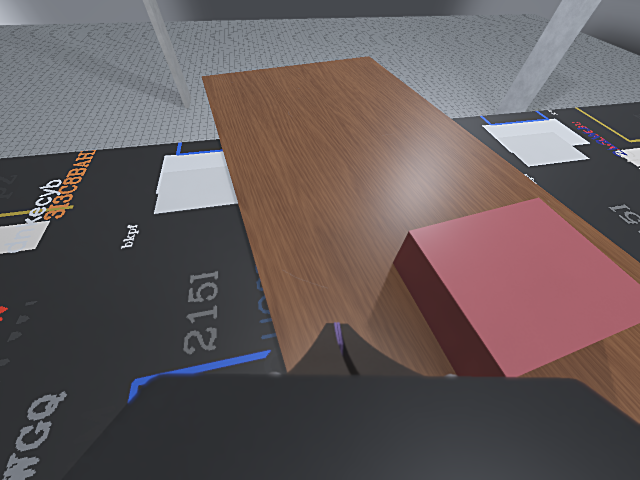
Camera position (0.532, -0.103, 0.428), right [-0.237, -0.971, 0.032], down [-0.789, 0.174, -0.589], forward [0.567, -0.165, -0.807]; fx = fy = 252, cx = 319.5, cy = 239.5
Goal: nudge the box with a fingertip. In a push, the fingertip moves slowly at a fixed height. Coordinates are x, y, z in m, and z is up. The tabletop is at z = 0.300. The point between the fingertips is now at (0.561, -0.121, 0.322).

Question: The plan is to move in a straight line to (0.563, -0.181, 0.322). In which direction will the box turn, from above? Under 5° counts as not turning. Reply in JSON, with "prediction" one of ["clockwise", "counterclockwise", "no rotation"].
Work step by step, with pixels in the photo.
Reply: The push goes from (336, 330) to (459, 294).
In the photo, it goes mostly right.
The center of mass is at (506, 282). Projected to the push's height, it's at (515, 275).
The push's line passes through the center of mass.
Pushing right, through the center of mass, slides it with almost no turn.
Answer: {"prediction": "no rotation"}
